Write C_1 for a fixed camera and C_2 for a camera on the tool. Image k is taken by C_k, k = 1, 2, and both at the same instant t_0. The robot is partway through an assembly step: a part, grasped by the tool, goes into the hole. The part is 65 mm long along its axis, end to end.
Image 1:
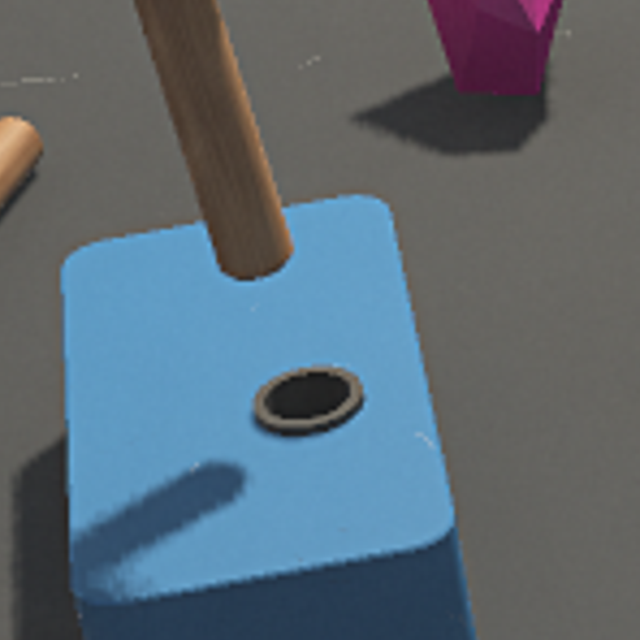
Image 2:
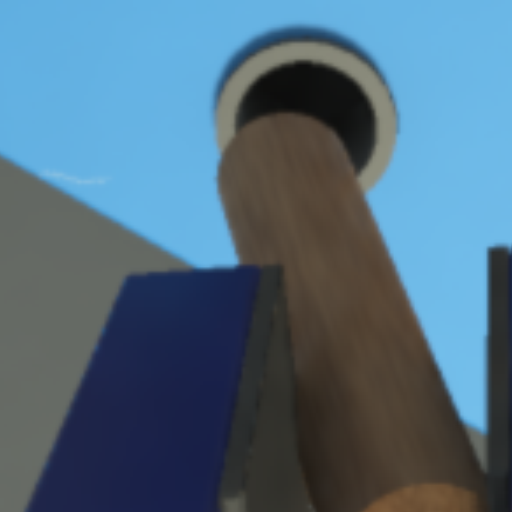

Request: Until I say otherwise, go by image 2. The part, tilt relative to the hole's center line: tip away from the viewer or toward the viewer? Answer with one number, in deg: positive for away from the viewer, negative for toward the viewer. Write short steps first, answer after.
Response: Tip at [282, 172]
50 mm back along its center line: [386, 459]
If it were straight, that would be at [223, 484]
The difference has a component of 46.4 px toward the viewer
At about 17.47 px/mm, that's 46.4 / 17.47 = 2.7 mm
Its rear end leans asin(2.7 / 50) = 3° that way, so its tip points away from the viewer
Answer: +3
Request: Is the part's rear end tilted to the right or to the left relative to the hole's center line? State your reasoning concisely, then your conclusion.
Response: Tip at [282, 172]
50 mm back along its center line: [386, 459]
If it were straight, that would be at [223, 484]
The difference has a component of 155.9 px to the right
At about 19.11 px/mm, that's 155.9 / 19.11 = 8.2 mm
Its rear end leans asin(8.2 / 50) = 9° that way, so its tip points to the left
Answer: right
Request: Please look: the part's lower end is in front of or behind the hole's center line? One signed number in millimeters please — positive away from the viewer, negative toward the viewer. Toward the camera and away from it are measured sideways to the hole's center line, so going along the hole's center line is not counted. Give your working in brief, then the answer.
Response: Image 2: tip at [282, 172], hole at [306, 129]
Image 1: tip at [259, 268], hole at [307, 395]
Let g be the gap along the axis, d the offset away from image 2's camera, and s the offset to the right in image 2
s ≈ -1.1 mm
In image 2 it looks 3.1 mm out along the axis: 0.32 g + 0.95 d + 0.01 s = 3.1
In image 1 it looks 15.3 mm out along the axis: 0.85 g + 0.18 d + 0.49 s = 15.3
Solving: g = 19.3 mm, d = -3.2 mm
Answer: -3.2
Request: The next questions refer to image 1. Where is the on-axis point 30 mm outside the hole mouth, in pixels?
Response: [264, 172]
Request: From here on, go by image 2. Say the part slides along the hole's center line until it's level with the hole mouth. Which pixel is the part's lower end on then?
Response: [298, 85]
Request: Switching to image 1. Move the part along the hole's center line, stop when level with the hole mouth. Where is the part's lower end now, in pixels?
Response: [287, 409]
